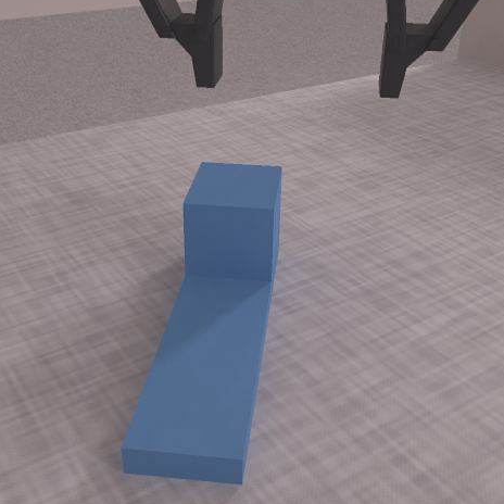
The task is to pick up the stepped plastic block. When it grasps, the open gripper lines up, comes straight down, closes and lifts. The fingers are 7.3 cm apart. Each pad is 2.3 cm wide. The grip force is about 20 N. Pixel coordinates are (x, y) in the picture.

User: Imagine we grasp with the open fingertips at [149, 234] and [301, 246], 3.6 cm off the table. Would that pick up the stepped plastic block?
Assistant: Yes.
